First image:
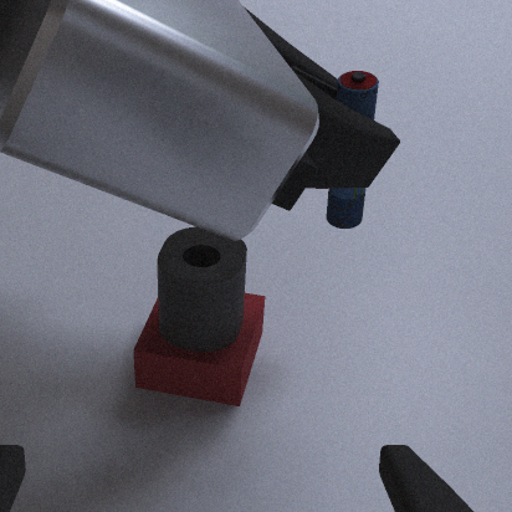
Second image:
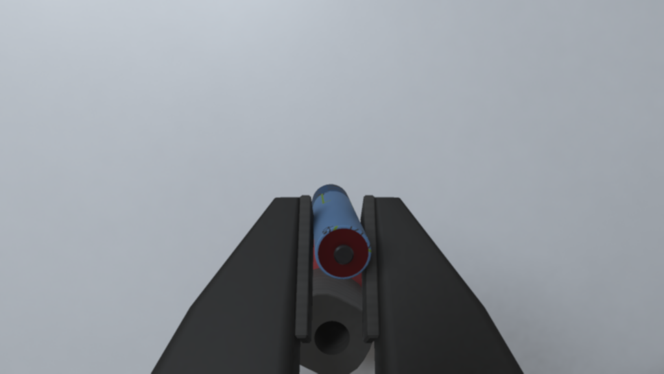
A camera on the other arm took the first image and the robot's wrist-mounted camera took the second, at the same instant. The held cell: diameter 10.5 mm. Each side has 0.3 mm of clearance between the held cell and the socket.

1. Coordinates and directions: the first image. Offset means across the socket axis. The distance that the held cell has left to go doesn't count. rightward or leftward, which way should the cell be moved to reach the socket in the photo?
leftward

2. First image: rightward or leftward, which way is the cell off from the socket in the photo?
rightward

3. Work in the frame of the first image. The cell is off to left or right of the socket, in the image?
Right

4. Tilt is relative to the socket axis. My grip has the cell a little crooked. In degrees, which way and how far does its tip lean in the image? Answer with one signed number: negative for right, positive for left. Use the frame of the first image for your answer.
-2°

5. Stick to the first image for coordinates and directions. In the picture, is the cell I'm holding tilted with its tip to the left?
No

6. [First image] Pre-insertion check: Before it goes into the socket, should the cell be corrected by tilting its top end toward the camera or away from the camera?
Its top end should be tilted 4° away from the camera.

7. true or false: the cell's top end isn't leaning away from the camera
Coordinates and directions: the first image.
true

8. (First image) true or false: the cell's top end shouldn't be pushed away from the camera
false

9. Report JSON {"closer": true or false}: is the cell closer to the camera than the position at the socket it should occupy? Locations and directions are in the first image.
{"closer": false}

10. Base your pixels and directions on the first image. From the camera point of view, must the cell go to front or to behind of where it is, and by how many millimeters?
To front, 15.2 mm
